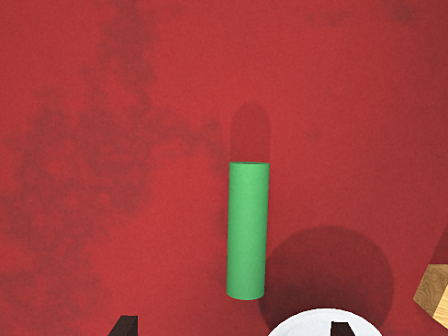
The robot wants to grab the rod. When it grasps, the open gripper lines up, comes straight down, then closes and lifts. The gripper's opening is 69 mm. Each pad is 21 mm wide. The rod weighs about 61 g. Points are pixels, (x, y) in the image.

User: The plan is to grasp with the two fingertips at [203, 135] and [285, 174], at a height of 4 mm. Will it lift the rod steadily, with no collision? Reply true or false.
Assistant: false
